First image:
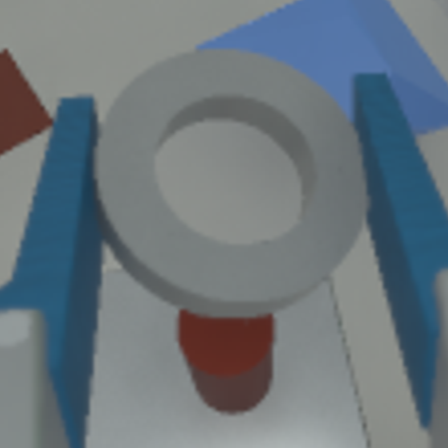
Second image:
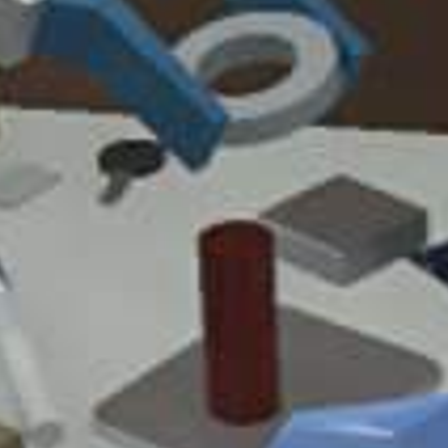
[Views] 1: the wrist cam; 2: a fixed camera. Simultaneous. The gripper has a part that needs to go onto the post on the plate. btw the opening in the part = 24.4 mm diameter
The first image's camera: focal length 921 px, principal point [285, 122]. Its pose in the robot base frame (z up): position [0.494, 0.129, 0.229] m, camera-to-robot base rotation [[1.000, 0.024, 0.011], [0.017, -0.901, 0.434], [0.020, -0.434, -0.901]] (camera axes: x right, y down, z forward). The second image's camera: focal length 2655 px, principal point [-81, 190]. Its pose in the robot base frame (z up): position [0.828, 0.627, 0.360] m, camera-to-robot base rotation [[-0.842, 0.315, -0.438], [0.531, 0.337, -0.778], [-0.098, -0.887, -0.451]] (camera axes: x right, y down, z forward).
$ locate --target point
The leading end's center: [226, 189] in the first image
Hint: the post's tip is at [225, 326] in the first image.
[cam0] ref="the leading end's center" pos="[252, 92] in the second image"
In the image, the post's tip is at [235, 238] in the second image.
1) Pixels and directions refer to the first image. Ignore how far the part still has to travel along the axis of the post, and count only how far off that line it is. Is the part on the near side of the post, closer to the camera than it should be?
No
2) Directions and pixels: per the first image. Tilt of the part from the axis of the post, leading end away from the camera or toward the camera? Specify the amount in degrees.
toward, 1°
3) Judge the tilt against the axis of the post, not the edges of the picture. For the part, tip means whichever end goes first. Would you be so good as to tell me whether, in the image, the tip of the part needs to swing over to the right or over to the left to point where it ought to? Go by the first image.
It needs to swing 14° over to the right.
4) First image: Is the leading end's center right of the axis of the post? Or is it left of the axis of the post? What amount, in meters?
right, 0.0032 m
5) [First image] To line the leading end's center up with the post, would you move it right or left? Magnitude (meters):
left, 0.0032 m
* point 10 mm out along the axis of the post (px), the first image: [223, 313]
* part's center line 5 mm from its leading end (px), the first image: [233, 175]
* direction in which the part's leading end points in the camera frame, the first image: [-0.25, 0.47, 0.85]
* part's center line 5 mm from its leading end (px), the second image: [248, 75]
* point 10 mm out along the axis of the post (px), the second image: [233, 201]
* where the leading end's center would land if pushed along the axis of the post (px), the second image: [260, 256]
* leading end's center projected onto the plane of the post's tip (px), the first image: [234, 270]
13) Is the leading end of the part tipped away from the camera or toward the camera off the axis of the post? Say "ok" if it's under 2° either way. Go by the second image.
away
